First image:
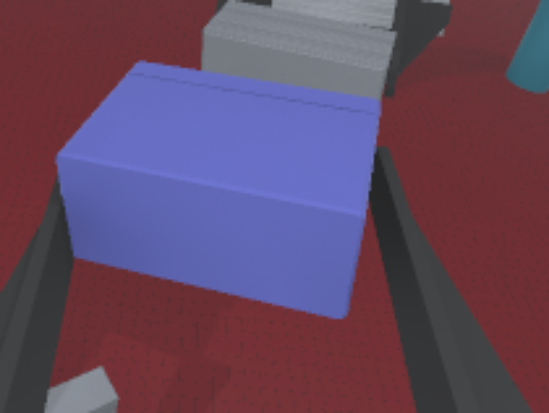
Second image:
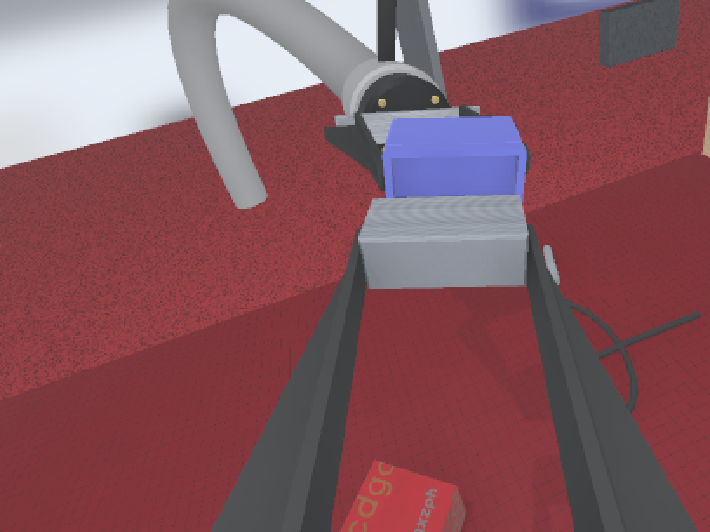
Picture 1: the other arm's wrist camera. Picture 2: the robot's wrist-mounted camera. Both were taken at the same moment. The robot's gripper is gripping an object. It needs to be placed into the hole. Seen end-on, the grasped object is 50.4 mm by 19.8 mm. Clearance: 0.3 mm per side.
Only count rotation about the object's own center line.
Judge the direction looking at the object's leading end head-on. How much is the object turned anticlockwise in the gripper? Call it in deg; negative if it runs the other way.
-2

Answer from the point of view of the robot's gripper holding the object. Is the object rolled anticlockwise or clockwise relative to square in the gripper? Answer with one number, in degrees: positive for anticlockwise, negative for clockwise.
2

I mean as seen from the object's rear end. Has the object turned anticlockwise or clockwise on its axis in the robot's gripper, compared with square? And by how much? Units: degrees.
Anticlockwise, 2°
